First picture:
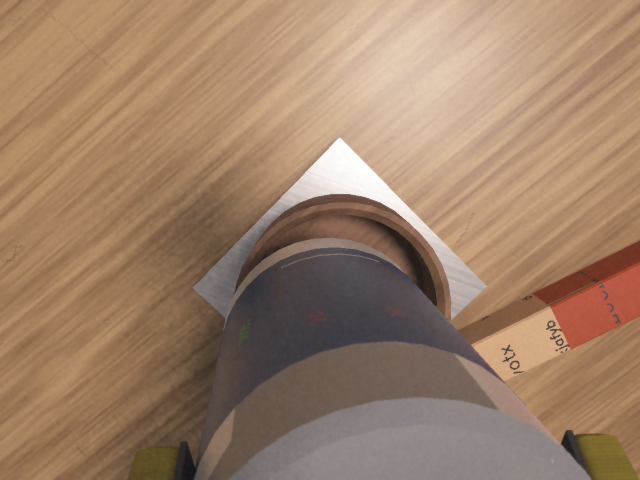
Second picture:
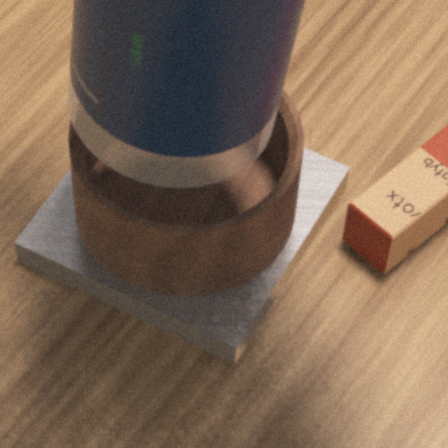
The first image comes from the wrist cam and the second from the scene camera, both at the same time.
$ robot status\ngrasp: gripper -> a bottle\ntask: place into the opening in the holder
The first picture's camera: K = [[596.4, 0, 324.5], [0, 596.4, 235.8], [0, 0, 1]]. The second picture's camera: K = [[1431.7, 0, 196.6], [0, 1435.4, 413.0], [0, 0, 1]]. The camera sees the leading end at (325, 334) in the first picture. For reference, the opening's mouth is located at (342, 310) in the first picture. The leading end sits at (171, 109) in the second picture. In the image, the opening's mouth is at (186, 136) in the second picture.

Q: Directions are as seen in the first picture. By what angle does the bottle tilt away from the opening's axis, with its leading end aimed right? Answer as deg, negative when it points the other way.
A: -5
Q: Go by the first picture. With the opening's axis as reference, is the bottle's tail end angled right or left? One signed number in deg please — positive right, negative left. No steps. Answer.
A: 5
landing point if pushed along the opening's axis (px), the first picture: (325, 318)
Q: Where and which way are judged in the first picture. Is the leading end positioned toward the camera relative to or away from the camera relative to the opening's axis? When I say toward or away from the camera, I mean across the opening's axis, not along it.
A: away
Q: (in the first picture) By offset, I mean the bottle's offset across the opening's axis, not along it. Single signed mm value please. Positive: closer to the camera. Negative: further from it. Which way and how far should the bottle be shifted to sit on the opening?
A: 1.9
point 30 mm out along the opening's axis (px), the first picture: (346, 347)
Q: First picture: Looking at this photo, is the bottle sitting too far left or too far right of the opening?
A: It's sitting too far left.
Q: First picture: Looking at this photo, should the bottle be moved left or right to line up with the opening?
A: It should be moved right.
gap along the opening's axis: 14.1 mm
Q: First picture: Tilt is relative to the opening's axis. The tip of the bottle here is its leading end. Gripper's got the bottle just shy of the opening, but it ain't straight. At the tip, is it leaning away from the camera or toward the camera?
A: Toward
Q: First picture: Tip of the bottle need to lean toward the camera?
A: No
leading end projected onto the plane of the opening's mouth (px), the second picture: (170, 146)
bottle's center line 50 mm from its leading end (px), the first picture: (353, 436)
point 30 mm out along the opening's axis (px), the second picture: (187, 53)
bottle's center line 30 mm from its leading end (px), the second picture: (184, 22)
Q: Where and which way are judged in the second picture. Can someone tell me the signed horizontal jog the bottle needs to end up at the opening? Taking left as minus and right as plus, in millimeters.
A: +3.9 mm
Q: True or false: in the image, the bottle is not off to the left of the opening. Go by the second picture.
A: False
